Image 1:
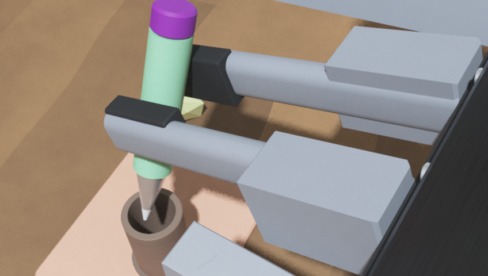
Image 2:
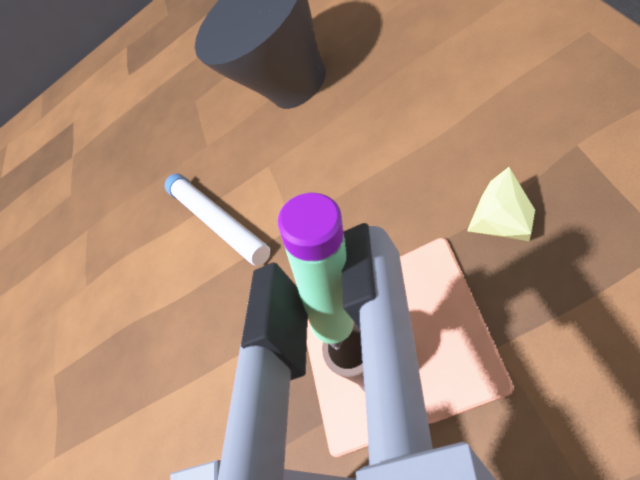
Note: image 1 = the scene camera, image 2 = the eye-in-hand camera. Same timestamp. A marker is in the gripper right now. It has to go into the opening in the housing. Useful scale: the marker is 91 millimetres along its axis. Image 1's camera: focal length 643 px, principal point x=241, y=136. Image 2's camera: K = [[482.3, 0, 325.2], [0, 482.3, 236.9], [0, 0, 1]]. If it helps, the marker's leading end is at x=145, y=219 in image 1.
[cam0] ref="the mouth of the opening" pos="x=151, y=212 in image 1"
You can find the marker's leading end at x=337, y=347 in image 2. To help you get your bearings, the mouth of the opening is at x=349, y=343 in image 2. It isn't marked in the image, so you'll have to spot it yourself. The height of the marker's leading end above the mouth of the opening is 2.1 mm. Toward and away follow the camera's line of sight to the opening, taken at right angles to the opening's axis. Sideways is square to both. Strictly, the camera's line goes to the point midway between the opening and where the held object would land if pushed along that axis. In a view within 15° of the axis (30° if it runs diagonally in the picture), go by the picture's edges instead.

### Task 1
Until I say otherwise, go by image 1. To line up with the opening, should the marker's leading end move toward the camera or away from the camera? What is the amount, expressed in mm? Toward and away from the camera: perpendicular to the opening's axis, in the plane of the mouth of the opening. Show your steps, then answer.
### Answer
Image 1: leading end at x=145, y=219, opening at x=151, y=212
Image 2: leading end at x=337, y=347, opening at x=349, y=343
Let g be the gap along the axis, d the offset away from image 1's camera, and s the offset to the right in image 1
s ≈ -3.2 mm
In image 1 it looks -1.6 mm out along the axis: 0.55 g + 0.83 d + 0.01 s = -1.6
In image 2 it looks 3.8 mm across the axis (down is positive): -0.99 d - 0.15 s = 3.8
Solving: g = 2.2 mm, d = -3.4 mm
Answer: 3.4 mm away

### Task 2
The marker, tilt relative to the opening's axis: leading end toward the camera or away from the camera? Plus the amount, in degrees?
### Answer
13° toward

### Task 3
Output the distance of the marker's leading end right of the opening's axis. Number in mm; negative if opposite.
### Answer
-3.2

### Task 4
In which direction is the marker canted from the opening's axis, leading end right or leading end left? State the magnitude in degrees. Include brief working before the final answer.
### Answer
Leading end at x=145, y=219
50 mm back along its center line: x=160, y=112
If it were straight, that would be at x=118, y=141
The difference has a component of 49.2 px right
At about 2.93 px/mm, that's 49.2 / 2.93 = 16.8 mm
Its tail end leans asin(16.8 / 50) = 20° that way, so its leading end points left
Answer: 20° left
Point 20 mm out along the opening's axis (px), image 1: x=142, y=184
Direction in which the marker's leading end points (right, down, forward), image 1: [-0.19, 0.82, 0.54]
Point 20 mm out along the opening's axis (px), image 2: x=325, y=328
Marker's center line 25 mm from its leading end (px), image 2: x=332, y=323
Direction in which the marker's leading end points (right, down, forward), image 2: [0.09, 0.52, 0.85]
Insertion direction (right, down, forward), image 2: [0.48, 0.44, 0.76]
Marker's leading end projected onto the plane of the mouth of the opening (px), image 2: x=339, y=349
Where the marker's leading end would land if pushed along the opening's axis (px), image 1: x=146, y=221
